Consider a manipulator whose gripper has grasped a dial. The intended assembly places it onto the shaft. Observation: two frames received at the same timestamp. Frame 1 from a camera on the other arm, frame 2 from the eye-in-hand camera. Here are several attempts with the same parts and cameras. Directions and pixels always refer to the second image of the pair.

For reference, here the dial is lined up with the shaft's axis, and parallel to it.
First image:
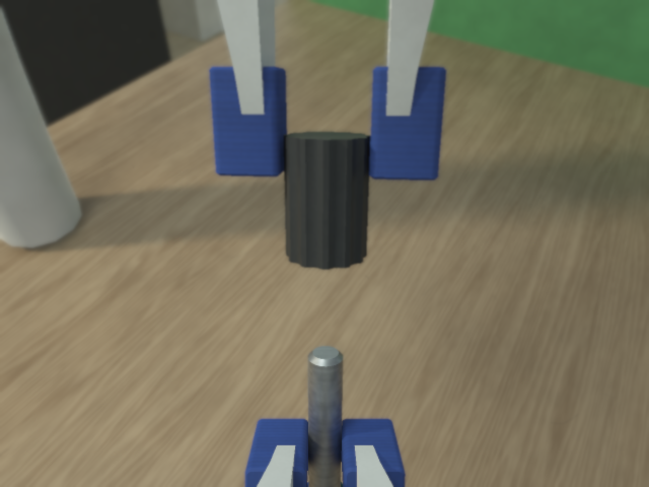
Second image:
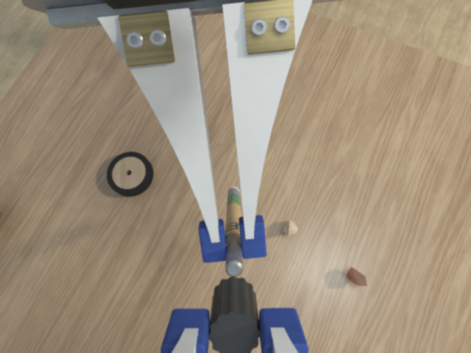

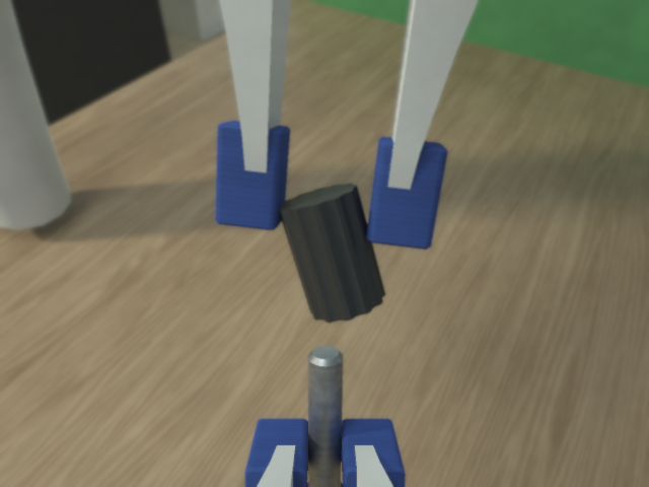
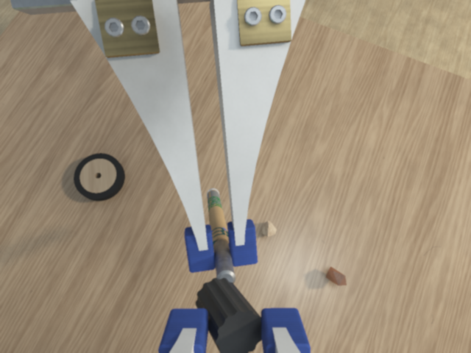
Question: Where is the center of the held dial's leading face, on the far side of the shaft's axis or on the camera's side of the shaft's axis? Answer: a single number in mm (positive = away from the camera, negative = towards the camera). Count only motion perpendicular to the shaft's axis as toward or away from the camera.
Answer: 1
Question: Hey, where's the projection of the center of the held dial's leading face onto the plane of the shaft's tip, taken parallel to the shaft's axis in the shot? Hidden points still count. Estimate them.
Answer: (215, 283)

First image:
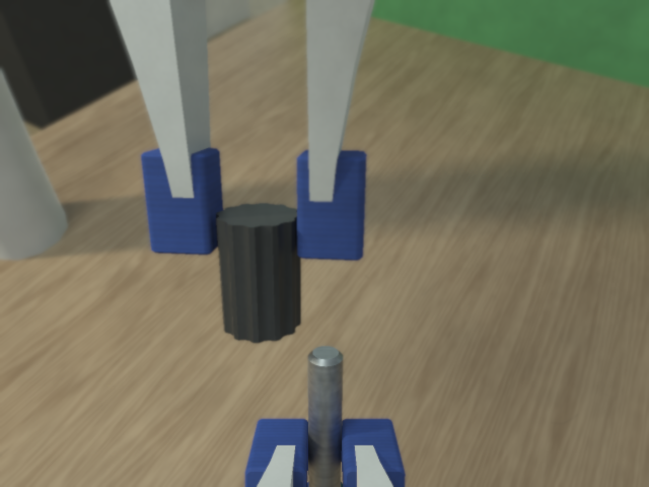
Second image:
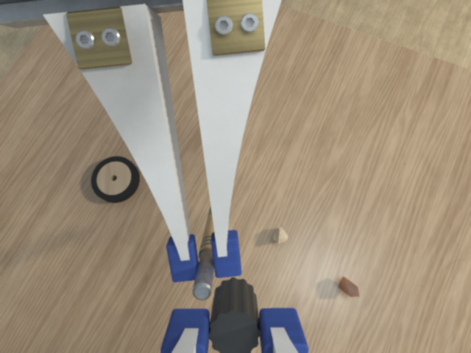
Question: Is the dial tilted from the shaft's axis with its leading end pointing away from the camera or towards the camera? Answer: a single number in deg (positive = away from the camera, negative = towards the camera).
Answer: 1.9
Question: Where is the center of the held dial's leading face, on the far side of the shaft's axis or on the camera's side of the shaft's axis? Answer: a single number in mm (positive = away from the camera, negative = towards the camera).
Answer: -3
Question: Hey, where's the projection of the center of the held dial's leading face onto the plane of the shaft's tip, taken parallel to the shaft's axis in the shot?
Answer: (234, 287)

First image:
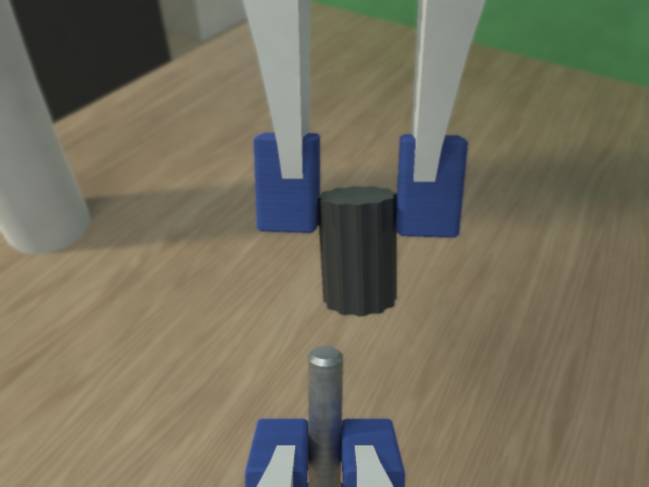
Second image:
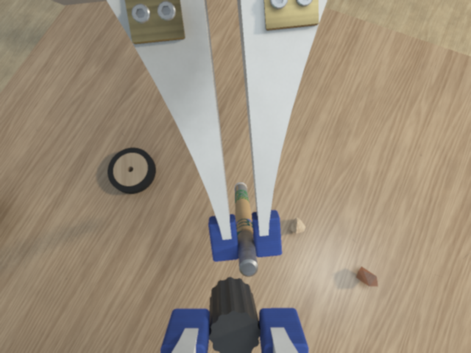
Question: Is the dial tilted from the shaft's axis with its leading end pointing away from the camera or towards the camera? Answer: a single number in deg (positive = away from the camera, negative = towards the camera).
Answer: 1.3
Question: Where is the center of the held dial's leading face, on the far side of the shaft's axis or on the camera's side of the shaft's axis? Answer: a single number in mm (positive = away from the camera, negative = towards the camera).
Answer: 6
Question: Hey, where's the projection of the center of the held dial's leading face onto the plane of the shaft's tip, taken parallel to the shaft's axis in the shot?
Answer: (231, 284)

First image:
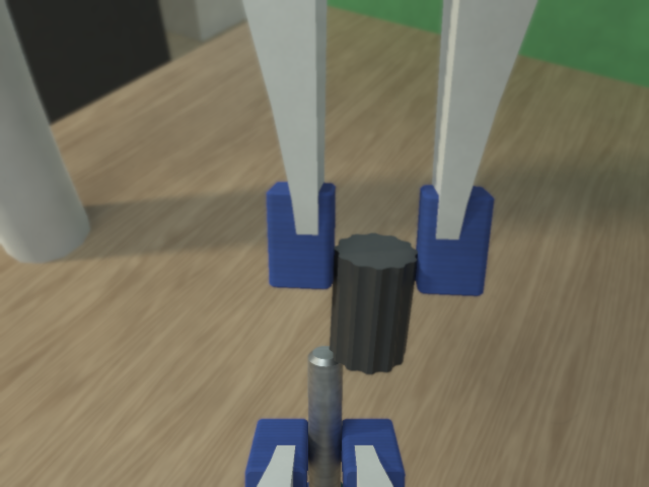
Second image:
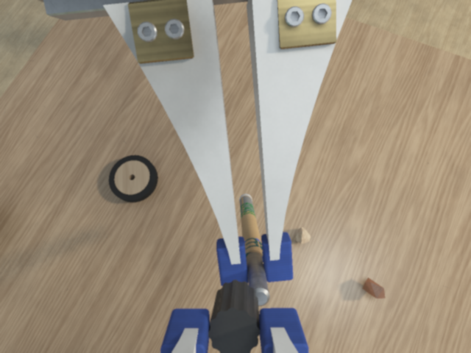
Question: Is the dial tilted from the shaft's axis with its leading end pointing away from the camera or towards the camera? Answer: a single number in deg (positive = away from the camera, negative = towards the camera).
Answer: 6.6
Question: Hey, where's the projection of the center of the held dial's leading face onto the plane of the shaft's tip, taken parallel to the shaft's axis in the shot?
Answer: (236, 299)

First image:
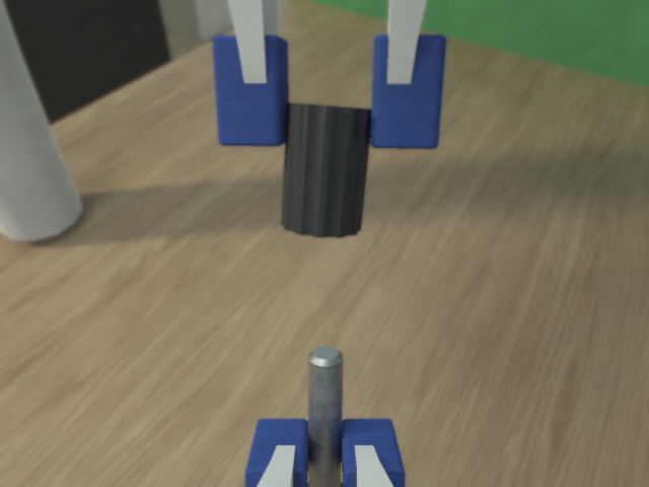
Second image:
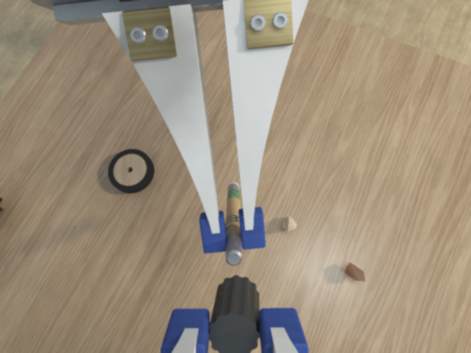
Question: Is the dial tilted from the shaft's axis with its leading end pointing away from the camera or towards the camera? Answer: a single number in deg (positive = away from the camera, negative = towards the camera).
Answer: -1.8
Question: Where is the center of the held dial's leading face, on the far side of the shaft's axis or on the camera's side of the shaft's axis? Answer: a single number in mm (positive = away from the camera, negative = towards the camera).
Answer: 2
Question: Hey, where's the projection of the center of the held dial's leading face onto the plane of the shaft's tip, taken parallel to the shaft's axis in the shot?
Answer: (236, 263)
